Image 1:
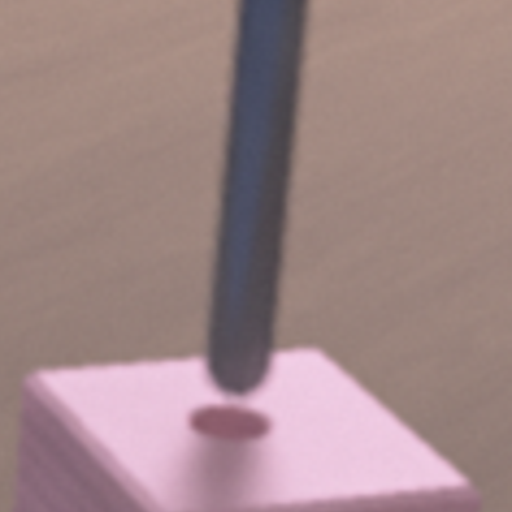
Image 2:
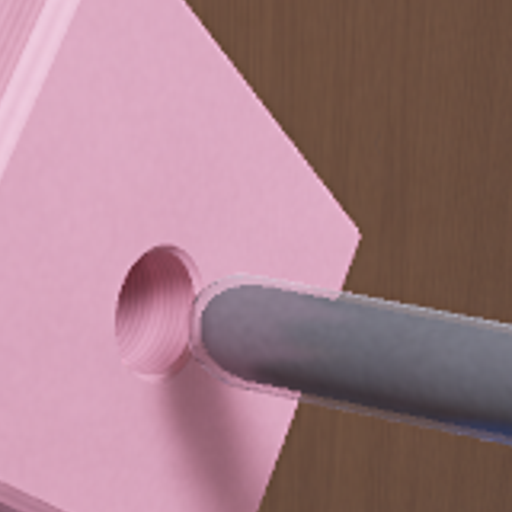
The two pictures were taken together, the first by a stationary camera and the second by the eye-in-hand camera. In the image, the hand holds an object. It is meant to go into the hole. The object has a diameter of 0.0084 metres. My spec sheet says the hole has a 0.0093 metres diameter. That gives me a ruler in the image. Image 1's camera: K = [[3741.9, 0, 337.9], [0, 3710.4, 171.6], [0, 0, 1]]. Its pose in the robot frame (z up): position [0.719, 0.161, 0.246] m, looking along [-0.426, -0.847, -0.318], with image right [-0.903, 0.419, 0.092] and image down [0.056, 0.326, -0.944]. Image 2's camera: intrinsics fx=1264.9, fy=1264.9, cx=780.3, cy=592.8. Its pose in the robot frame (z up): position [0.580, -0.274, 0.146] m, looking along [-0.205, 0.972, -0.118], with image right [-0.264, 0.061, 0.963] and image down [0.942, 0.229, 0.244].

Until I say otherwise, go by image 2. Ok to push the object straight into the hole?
Yes. It's lined up and straight, so slide it straight in.
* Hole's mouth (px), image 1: [230, 422]
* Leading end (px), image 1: [234, 399]
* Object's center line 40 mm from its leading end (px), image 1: [268, 58]
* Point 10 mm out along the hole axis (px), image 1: [237, 339]
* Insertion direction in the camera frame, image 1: [-0.09, 0.94, 0.32]
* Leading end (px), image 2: [198, 322]
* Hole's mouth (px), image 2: [162, 314]
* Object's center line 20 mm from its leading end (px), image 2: [447, 372]
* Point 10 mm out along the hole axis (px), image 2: [285, 344]
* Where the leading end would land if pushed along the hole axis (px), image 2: [164, 314]
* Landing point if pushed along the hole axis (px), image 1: [232, 422]
